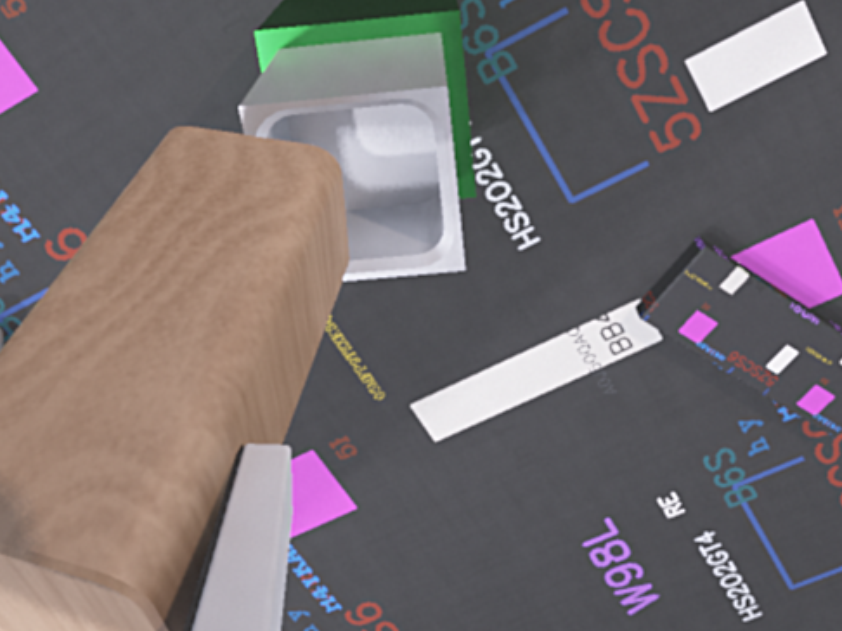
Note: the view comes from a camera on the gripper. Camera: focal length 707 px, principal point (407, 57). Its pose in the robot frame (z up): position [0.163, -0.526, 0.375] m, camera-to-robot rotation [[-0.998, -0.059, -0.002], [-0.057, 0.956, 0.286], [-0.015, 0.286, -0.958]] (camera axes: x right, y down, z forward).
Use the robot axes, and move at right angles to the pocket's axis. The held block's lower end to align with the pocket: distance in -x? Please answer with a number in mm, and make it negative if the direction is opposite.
16.0
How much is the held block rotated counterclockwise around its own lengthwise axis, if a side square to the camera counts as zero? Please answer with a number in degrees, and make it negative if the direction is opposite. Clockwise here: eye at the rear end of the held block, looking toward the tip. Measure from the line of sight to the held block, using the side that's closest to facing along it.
27
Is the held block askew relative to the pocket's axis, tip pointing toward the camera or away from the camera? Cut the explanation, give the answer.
Toward
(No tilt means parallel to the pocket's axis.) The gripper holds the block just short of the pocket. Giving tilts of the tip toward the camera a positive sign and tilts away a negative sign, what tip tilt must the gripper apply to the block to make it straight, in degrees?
-21°
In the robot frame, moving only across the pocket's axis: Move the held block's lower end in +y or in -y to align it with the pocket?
+y
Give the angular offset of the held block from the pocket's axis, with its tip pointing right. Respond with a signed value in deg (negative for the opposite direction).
6
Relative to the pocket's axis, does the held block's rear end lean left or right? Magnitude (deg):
Left, 6°
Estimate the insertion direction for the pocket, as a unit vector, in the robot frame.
[0.00, 0.00, -1.00]
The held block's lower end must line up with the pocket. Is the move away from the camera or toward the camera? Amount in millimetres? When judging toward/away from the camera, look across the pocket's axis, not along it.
Away, 2.1 mm
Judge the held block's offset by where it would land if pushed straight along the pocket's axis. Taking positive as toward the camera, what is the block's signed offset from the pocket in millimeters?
+2.1 mm
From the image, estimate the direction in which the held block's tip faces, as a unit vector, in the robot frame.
[-0.19, -0.32, -0.93]
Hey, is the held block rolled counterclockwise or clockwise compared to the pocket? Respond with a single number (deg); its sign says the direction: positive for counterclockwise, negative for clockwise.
-8
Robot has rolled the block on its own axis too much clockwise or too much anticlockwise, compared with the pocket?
clockwise
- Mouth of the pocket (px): (355, 191)
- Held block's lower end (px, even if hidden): (262, 200)
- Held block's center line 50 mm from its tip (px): (108, 483)
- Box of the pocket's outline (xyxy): [259, 104, 447, 271]
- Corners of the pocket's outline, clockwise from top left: (259, 121), (431, 104), (447, 257), (286, 271)
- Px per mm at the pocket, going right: 4.8
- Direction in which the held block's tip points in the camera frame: [0.23, -0.56, 0.80]
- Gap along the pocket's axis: 17.3 mm
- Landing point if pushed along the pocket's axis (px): (279, 159)
